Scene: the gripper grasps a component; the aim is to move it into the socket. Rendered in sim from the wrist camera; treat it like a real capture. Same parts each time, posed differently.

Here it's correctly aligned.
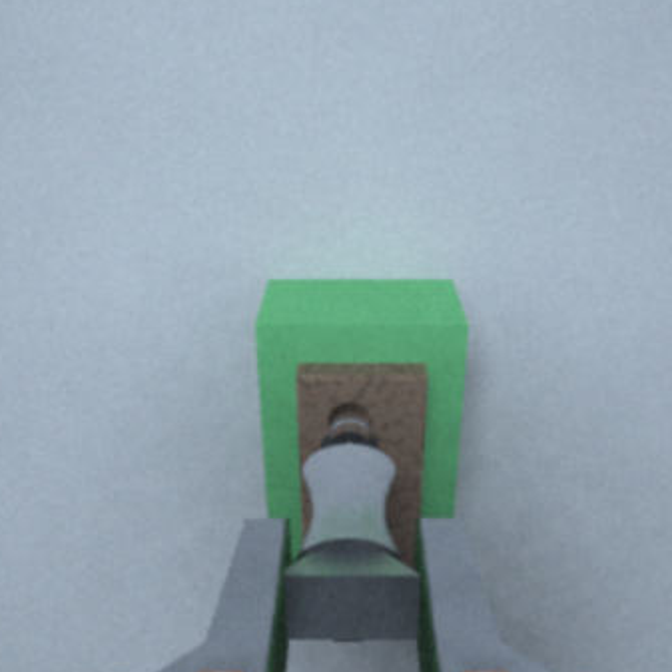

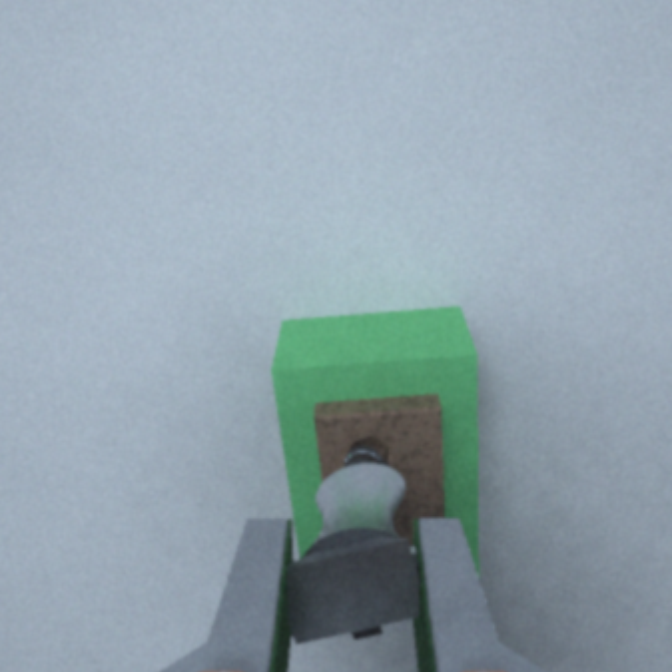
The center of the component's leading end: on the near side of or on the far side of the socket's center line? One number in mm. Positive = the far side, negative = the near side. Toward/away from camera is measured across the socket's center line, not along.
-1.2
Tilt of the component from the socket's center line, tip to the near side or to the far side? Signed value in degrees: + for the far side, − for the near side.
12
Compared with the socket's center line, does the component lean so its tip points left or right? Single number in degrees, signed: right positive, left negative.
3
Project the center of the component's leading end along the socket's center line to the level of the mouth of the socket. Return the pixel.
(363, 451)
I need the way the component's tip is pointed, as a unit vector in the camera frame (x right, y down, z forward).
[0.05, -0.29, 0.96]
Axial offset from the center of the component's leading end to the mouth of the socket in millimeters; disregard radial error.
5.2 mm

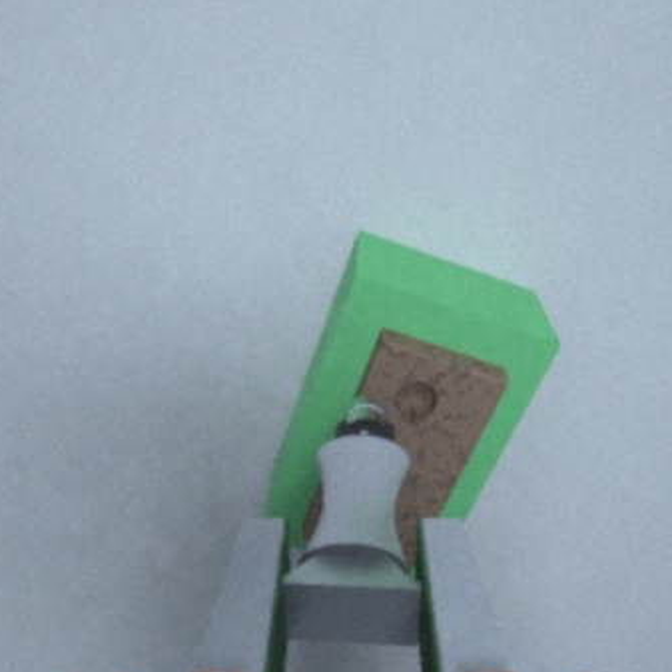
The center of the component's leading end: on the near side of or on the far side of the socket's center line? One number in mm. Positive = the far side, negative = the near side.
1.7
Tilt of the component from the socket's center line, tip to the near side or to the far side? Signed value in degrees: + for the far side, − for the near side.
-4
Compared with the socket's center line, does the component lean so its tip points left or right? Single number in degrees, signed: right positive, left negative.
3
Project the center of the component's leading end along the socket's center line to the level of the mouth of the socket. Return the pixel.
(367, 409)
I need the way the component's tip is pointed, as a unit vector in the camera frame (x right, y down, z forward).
[0.07, -0.56, 0.82]
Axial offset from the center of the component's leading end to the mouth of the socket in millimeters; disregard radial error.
0.6 mm

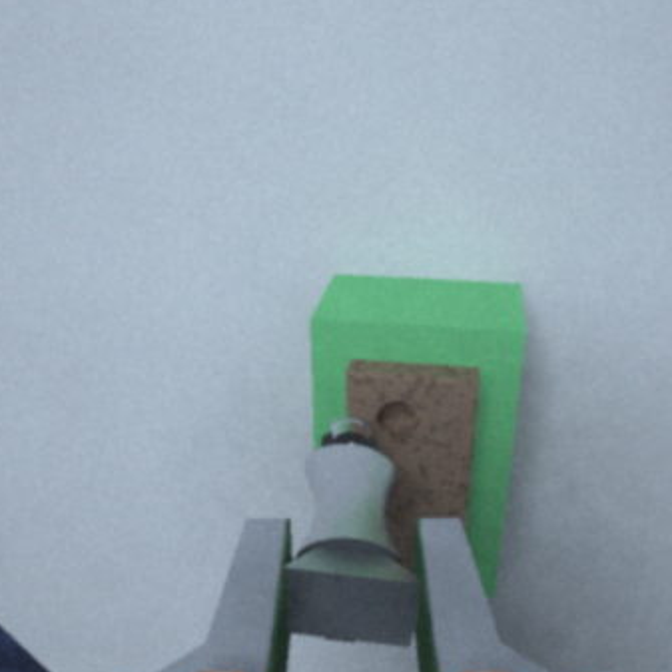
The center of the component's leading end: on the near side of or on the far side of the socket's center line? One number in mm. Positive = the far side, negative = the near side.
2.8
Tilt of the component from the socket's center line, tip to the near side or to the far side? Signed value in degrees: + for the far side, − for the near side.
2
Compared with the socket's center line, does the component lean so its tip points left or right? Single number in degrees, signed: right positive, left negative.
-9
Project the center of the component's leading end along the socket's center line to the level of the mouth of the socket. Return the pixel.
(352, 419)
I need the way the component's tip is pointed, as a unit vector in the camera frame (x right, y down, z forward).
[0.00, -0.48, 0.88]
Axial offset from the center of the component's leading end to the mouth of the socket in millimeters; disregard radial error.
3.9 mm

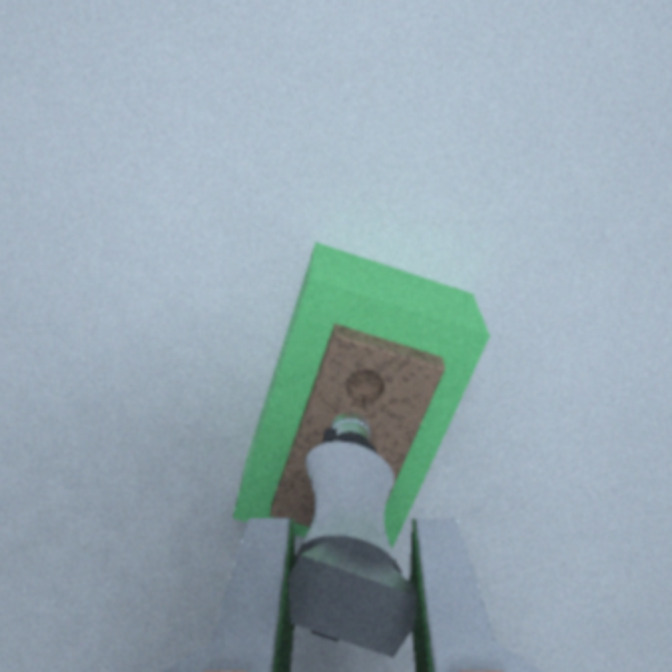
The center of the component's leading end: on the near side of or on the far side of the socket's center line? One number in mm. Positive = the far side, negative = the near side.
-1.4
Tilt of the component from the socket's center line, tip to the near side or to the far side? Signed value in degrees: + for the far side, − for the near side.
0
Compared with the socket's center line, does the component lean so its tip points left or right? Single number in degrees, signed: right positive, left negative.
0
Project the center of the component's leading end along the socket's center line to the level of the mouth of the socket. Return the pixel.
(350, 382)
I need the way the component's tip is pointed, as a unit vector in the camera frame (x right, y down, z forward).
[0.00, -0.48, 0.88]
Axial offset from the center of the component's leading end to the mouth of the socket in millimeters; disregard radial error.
22.9 mm

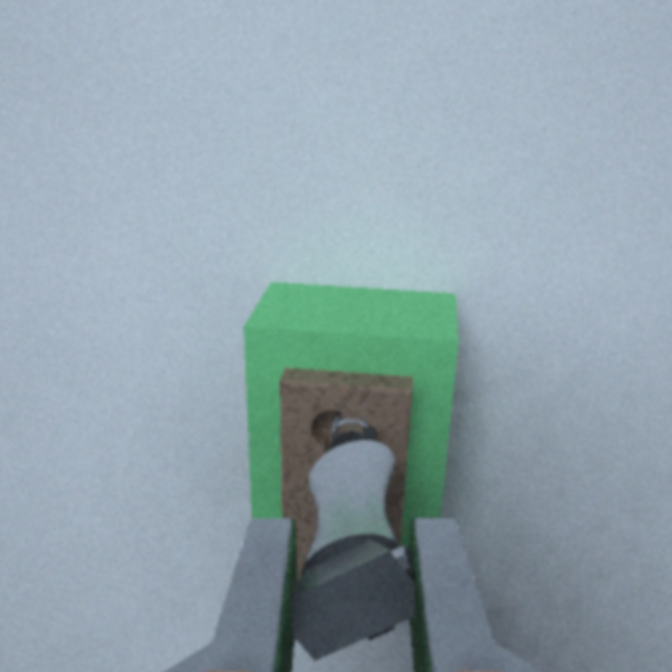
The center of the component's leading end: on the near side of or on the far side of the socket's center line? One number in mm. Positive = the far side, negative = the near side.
-1.8
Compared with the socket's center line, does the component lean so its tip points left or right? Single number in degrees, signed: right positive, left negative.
-6
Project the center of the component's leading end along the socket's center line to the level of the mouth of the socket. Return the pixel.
(351, 427)
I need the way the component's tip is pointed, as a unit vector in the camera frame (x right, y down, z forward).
[0.00, -0.48, 0.88]
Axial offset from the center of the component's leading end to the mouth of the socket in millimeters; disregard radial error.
0.6 mm

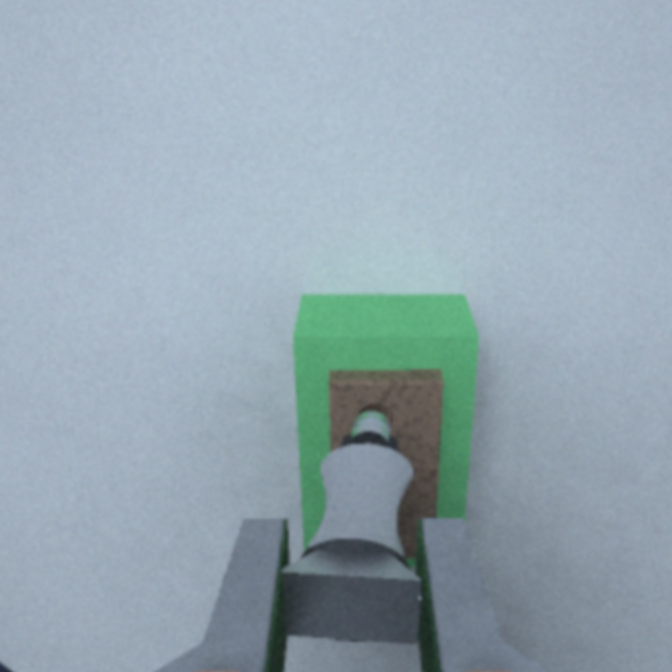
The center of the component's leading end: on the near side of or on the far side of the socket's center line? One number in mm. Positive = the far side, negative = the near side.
-12.7
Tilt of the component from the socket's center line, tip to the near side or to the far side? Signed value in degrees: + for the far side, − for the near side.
0
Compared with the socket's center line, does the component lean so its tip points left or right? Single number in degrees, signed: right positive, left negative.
4
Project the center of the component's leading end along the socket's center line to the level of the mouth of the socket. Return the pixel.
(371, 376)
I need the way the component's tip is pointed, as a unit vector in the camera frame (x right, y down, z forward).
[0.09, -0.48, 0.87]
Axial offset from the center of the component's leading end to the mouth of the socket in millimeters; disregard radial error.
25.4 mm

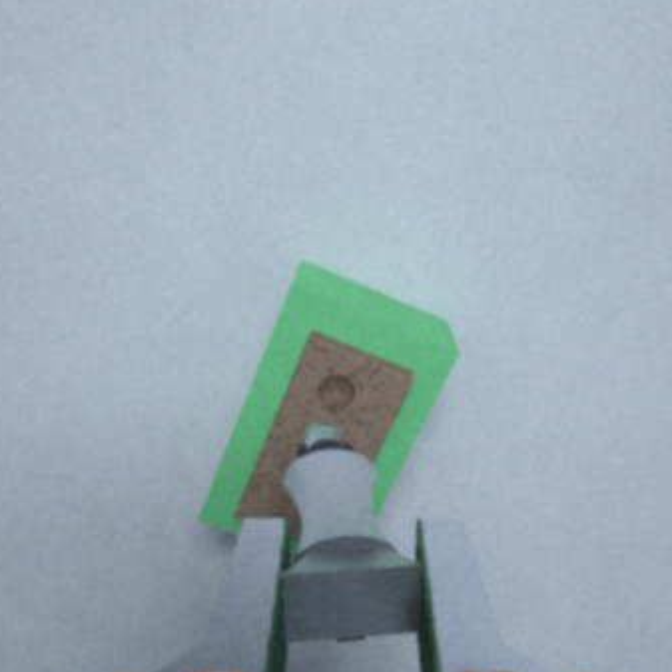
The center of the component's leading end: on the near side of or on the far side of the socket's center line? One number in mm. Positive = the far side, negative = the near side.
-0.4
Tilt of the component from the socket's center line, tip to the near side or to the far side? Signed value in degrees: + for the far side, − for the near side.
-2
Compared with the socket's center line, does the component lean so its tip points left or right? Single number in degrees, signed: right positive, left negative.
-8
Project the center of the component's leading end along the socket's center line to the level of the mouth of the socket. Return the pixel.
(328, 390)
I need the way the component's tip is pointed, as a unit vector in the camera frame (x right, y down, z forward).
[-0.12, -0.43, 0.90]
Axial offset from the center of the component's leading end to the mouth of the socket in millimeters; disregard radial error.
29.2 mm
